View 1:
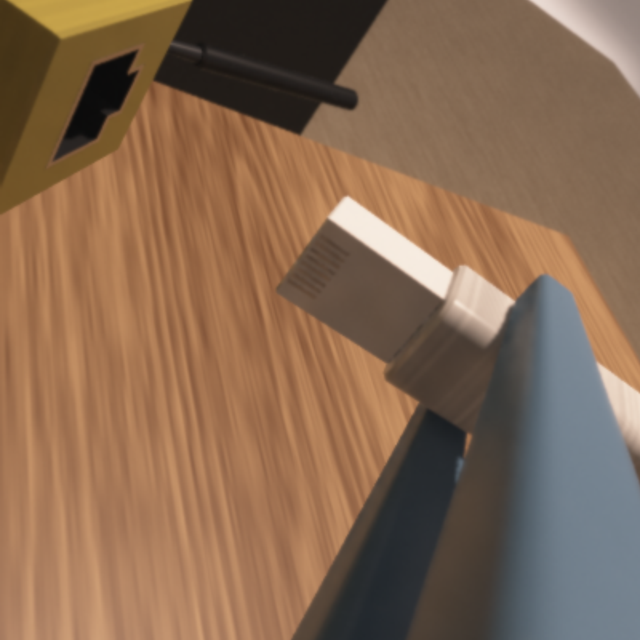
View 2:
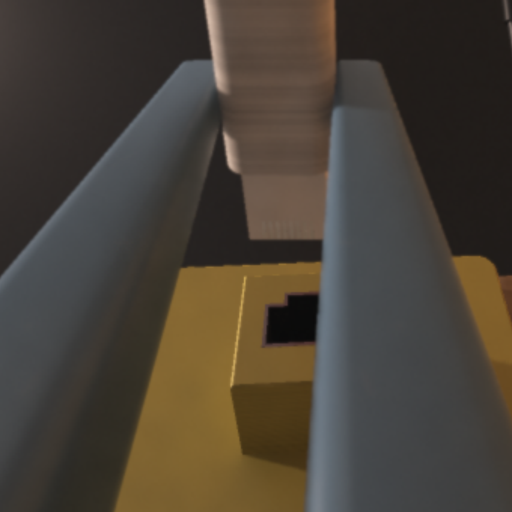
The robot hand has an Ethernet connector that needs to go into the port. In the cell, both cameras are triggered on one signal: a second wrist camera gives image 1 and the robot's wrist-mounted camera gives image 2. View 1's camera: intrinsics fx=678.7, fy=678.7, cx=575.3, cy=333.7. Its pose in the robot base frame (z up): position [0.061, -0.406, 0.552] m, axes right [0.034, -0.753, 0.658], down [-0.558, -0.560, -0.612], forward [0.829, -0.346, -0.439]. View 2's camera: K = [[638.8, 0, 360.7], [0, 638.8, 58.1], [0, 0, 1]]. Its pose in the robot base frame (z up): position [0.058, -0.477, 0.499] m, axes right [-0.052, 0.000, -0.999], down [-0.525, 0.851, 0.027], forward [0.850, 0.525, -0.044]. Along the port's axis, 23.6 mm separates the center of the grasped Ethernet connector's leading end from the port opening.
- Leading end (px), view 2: x=291, y=224

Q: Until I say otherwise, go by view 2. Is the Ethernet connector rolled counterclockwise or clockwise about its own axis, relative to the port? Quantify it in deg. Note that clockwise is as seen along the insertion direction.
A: Clockwise, 3°

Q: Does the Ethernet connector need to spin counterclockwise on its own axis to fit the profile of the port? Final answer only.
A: Yes
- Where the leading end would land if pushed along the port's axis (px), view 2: x=299, y=321

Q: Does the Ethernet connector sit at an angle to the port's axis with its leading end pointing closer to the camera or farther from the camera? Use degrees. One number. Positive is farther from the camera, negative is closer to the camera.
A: 0
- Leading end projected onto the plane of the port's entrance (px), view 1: x=99, y=98
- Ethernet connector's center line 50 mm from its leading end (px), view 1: x=634, y=464
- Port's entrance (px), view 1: x=95, y=104

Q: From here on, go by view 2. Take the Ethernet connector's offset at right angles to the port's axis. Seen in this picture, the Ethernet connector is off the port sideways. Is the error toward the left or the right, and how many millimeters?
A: Toward the left, 0.6 mm

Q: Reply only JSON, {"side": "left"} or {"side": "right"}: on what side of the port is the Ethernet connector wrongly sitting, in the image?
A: {"side": "left"}
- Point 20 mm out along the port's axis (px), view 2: x=296, y=241
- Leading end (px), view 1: x=309, y=242
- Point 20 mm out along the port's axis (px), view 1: x=277, y=228

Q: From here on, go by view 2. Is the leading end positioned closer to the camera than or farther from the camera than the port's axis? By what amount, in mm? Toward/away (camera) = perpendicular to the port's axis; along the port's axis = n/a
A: Farther, 0.4 mm

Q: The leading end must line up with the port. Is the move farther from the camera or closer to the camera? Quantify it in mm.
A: Closer, 0.4 mm
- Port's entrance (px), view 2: x=302, y=323
